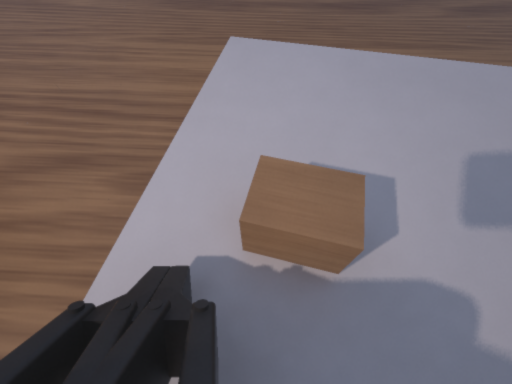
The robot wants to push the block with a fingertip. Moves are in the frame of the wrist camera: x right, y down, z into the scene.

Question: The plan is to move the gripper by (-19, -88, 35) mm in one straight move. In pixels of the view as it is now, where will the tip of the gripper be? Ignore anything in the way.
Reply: (160, 118)

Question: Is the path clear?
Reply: Yes.
